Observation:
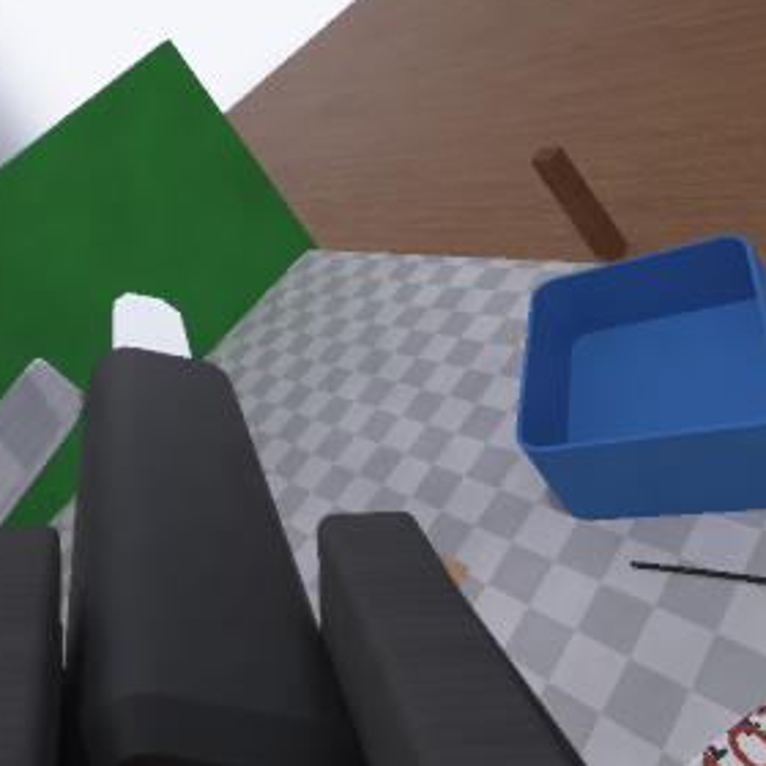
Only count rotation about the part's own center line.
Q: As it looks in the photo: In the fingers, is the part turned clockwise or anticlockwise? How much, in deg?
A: 13° clockwise
